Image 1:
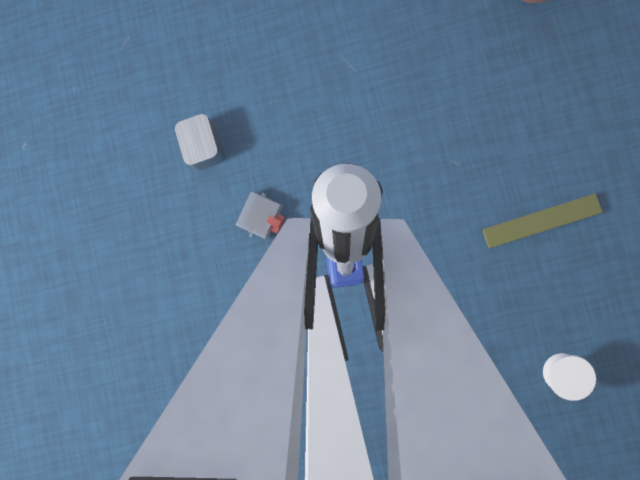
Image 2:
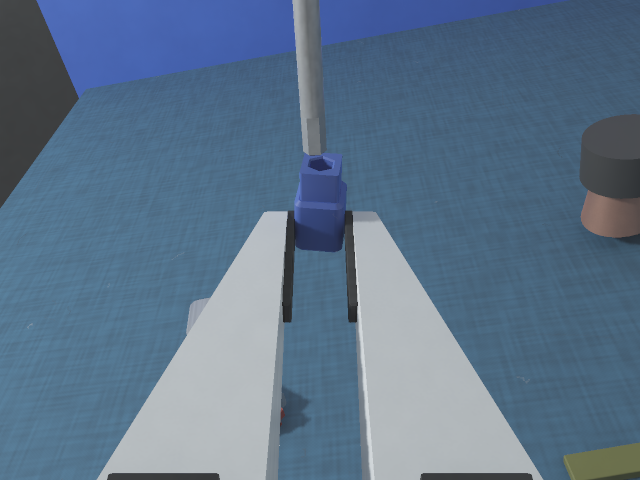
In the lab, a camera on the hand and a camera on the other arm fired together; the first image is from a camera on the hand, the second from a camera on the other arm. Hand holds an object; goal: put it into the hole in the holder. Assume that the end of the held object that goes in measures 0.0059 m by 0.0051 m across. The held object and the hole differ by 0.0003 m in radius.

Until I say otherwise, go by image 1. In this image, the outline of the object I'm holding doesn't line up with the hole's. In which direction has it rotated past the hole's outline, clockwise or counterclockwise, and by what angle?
Clockwise, 23°.
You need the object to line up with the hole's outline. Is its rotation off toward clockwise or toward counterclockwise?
It's off toward clockwise.
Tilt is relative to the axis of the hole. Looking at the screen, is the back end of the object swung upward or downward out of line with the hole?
upward
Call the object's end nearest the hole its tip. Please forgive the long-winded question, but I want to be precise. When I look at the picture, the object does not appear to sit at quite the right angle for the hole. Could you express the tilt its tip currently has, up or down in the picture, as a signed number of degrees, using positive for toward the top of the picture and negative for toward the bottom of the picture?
-5°
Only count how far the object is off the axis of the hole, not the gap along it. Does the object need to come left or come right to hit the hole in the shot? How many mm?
Right, 1.4 mm
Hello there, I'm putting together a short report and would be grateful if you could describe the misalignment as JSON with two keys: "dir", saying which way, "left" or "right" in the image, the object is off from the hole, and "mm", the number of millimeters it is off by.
{"dir": "left", "mm": 1.4}
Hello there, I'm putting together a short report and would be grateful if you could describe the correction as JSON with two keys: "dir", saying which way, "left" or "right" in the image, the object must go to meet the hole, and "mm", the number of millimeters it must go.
{"dir": "right", "mm": 1.4}
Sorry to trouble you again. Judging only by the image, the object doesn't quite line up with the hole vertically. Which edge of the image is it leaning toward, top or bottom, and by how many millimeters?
Bottom, 1.1 mm
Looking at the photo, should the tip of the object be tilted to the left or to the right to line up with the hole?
To the left.
